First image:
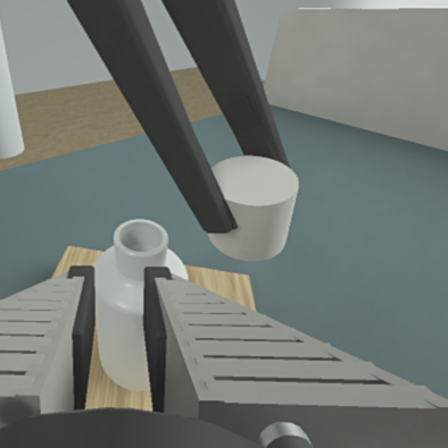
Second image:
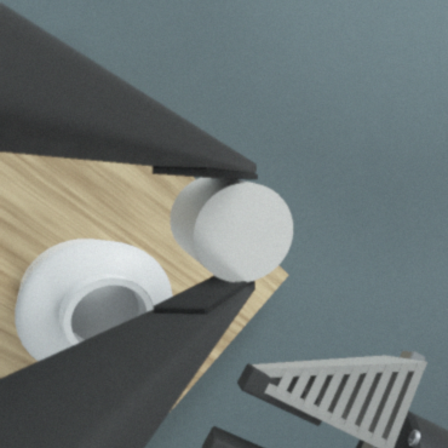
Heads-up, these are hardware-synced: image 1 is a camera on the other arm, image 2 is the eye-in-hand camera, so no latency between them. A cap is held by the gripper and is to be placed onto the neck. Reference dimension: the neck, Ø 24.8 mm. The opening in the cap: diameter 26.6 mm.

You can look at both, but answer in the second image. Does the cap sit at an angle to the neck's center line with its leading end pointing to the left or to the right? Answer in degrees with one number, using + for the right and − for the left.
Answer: 0
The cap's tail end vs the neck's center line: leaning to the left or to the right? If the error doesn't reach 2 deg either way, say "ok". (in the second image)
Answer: ok
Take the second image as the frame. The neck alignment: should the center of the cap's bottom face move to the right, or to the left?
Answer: left
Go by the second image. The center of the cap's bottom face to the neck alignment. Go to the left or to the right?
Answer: left
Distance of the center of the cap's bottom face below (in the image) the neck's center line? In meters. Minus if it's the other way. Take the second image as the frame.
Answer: -0.0314
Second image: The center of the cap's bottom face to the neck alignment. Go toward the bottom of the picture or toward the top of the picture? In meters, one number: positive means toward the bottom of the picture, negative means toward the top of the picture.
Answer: 0.0314
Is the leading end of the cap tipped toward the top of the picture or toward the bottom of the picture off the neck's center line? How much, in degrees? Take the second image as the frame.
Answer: 10 deg up
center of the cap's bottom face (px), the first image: (244, 232)
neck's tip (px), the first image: (140, 235)
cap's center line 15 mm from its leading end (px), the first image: (247, 205)
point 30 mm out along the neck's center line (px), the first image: (142, 179)
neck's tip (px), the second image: (110, 317)
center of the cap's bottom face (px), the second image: (216, 218)
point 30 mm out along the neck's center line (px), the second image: (126, 335)
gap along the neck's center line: 0.0087 m
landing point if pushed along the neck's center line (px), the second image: (208, 218)
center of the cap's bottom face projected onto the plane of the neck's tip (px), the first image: (240, 248)
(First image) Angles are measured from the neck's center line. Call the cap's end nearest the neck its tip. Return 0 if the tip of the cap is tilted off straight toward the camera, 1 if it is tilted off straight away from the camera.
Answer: 1
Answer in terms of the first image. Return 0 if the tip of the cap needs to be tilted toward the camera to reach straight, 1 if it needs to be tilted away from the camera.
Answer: 0
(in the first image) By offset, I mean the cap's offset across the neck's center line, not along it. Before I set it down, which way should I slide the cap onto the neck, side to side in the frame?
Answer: Left
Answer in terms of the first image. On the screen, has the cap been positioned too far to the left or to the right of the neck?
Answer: It has been positioned too far to the right.
